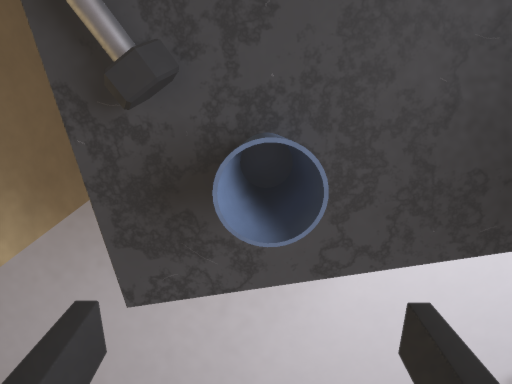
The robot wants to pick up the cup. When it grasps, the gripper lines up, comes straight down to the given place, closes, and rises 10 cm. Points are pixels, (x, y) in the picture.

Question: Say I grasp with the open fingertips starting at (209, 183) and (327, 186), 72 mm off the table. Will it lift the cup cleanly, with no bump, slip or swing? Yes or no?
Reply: Yes
